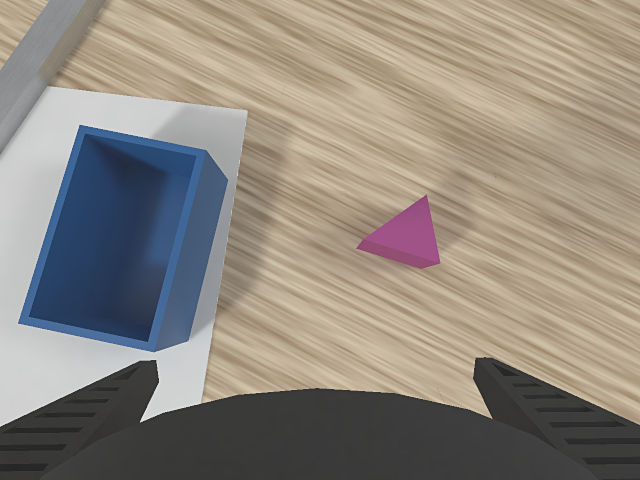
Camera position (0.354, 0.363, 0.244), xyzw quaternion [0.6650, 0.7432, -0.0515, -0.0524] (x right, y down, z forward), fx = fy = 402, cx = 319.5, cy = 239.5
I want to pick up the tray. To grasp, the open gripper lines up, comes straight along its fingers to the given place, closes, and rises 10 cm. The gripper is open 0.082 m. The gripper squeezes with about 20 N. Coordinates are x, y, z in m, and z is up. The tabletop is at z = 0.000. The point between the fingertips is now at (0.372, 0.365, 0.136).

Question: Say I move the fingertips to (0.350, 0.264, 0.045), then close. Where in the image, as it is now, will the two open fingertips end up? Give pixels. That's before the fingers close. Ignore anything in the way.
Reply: (34, 269) and (201, 267)

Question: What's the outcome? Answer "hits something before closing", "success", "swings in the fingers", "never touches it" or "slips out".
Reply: success
